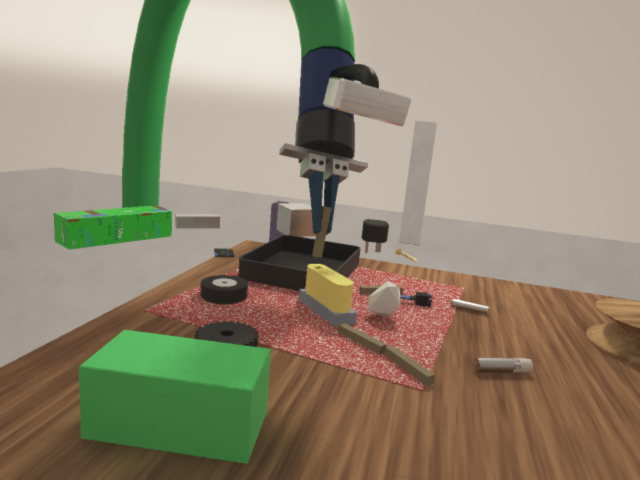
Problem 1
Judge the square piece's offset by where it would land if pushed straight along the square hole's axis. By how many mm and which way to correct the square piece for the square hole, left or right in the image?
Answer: 3 mm right
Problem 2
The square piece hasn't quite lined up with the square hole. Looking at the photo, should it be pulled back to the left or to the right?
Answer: It should be pulled back to the right.
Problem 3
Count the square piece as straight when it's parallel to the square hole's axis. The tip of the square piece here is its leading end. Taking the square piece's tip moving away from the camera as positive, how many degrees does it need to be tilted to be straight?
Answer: 8°
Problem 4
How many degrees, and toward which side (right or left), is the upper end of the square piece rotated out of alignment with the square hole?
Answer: 6° to the right
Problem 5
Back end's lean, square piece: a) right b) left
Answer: a
